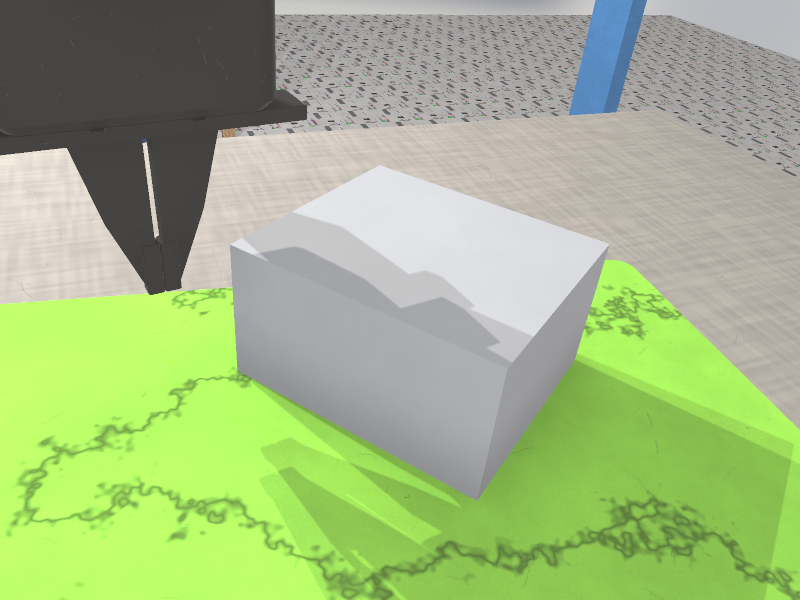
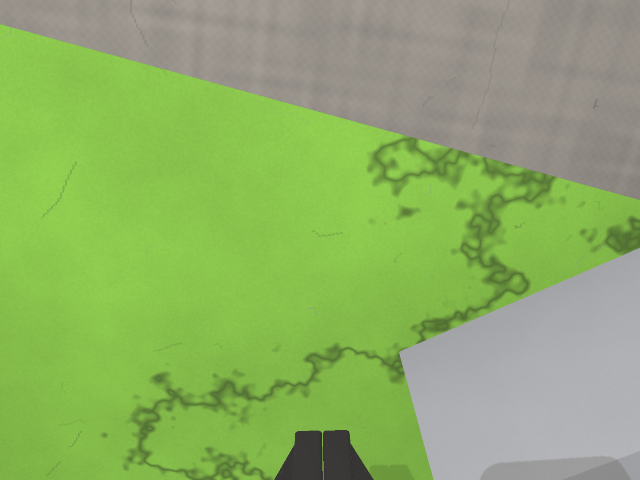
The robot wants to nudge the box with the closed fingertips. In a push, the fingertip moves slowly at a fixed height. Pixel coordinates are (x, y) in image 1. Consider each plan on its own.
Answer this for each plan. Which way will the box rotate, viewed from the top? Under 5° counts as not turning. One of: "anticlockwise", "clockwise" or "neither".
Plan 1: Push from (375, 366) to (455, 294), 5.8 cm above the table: anticlockwise
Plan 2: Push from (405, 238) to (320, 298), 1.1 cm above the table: anticlockwise
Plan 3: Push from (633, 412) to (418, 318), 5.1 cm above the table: clockwise
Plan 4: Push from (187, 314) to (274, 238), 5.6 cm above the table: clockwise
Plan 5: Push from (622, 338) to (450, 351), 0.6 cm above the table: clockwise
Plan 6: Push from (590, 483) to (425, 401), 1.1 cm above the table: clockwise
